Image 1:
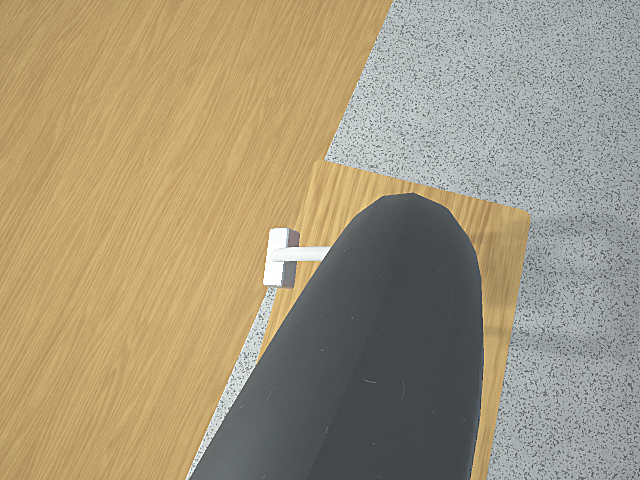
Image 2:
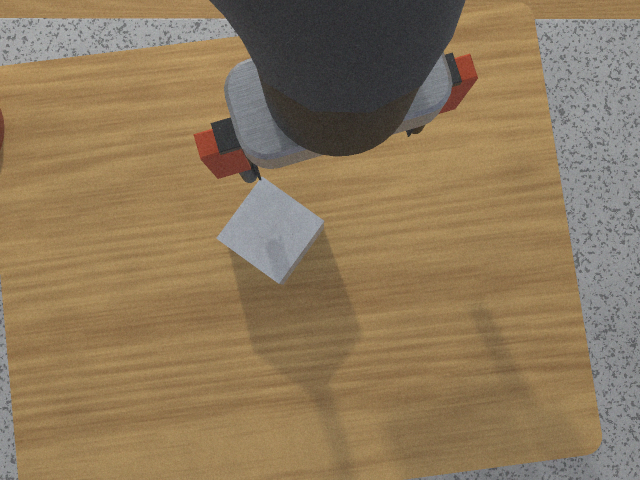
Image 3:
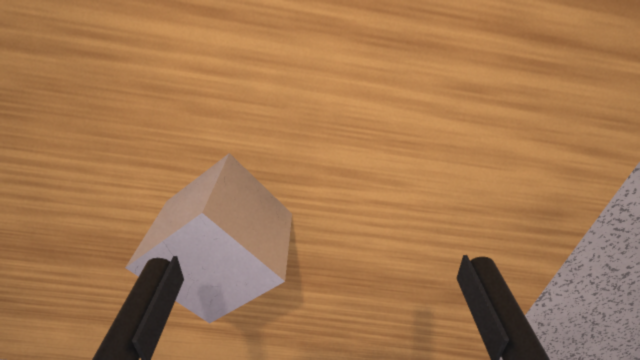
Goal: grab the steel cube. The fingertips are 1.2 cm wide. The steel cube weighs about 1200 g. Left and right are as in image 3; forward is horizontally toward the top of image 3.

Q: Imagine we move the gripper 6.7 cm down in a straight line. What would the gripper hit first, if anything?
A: The steel cube
